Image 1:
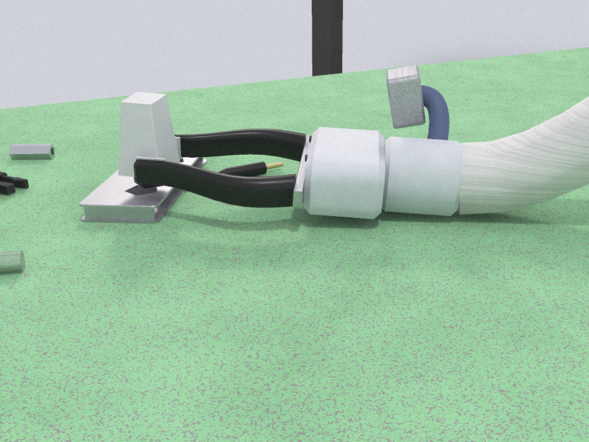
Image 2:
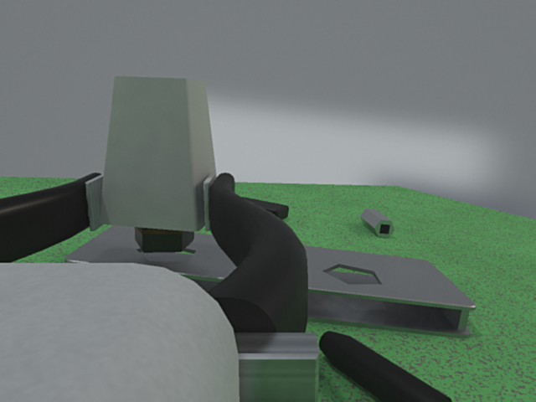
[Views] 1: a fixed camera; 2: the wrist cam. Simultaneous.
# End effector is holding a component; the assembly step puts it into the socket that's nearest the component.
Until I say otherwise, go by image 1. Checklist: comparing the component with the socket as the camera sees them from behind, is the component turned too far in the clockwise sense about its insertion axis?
Yes
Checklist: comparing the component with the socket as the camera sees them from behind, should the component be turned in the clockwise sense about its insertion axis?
No
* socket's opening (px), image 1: x=142, y=189
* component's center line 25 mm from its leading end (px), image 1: x=148, y=149
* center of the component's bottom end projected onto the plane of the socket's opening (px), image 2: x=163, y=258
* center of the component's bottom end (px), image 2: x=164, y=244
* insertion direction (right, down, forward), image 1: [0.02, 0.93, 0.36]
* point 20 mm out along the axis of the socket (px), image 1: x=139, y=163
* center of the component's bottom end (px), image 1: x=151, y=182
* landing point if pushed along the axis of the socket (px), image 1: x=151, y=189
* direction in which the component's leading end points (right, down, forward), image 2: [-0.04, 0.98, 0.21]
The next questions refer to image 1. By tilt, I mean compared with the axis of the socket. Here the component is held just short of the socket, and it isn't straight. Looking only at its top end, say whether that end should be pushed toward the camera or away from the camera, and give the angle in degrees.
Away from the camera, 5°
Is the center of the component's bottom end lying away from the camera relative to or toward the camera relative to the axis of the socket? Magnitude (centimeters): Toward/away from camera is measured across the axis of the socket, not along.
0.23 cm toward
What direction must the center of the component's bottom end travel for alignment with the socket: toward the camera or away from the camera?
away
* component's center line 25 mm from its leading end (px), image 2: x=163, y=181
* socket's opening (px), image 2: x=167, y=253
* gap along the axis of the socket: 0.56 cm
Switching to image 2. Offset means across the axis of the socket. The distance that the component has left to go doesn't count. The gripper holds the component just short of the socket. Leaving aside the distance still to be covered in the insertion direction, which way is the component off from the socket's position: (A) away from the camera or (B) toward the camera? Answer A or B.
B
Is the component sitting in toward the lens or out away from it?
in
